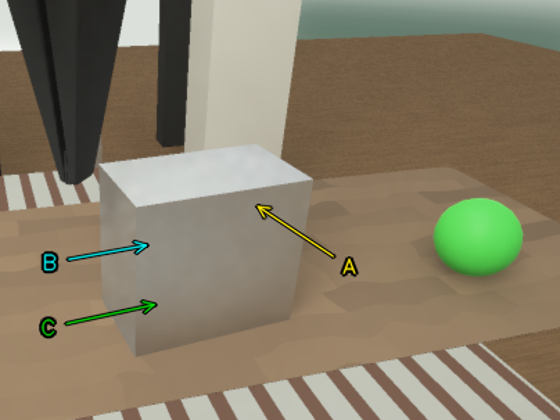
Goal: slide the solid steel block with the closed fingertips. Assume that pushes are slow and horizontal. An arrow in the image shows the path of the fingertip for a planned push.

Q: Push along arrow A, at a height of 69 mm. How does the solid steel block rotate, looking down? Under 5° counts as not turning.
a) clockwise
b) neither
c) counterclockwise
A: c

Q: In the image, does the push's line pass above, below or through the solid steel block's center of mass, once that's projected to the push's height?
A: Above it

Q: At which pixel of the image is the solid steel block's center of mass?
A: [198, 245]

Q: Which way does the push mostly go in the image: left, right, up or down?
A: left

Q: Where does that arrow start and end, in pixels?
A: From [333, 256] to [258, 206]
